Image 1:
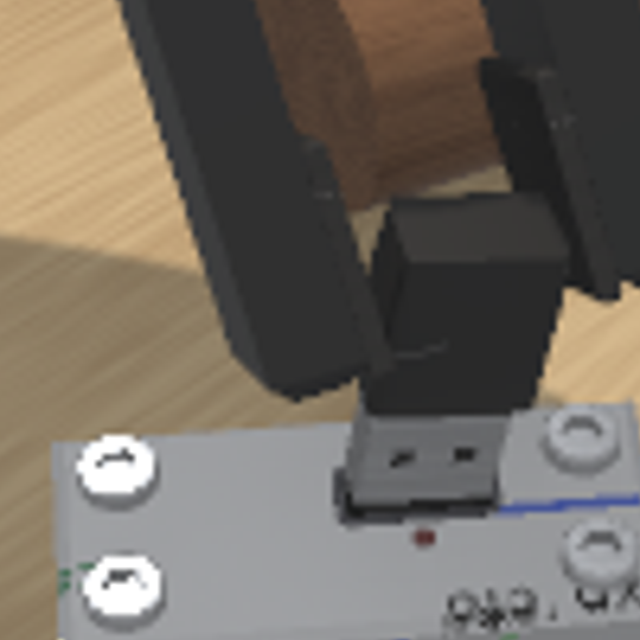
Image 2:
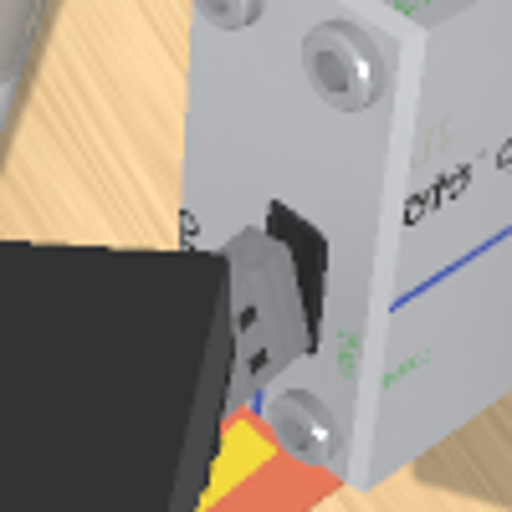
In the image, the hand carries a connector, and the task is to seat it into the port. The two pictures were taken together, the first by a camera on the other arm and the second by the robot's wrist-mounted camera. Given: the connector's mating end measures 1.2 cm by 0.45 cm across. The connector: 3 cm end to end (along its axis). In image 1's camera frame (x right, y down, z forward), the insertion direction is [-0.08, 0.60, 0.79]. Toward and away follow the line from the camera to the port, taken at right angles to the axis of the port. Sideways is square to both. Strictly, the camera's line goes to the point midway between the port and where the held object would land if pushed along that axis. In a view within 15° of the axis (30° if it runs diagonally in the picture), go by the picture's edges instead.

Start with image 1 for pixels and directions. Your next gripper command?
Swing the connector's rear end 10 degrees to the left and 4 degrees toward the viewer, pivoting on its leading end. Turn it 7 degrees clockwise, as seen from its rear end. Then slide it straight in.
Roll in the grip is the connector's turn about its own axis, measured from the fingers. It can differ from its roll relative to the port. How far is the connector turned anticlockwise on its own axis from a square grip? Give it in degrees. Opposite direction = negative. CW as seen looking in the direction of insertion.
-6
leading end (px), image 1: [416, 482]
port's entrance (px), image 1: [417, 490]
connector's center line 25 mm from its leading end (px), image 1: [469, 270]
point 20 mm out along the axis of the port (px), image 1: [417, 336]
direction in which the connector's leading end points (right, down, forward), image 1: [-0.24, 0.66, 0.72]
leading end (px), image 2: [281, 285]
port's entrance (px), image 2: [293, 279]
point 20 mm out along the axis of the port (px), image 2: [98, 390]
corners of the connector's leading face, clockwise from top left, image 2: [249, 222], [291, 245], [313, 346], [272, 322]
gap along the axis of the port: 0.12 cm
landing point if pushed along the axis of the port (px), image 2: [293, 278]
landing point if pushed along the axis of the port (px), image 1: [416, 491]
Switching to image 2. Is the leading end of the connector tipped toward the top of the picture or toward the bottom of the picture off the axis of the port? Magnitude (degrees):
up, 9 degrees
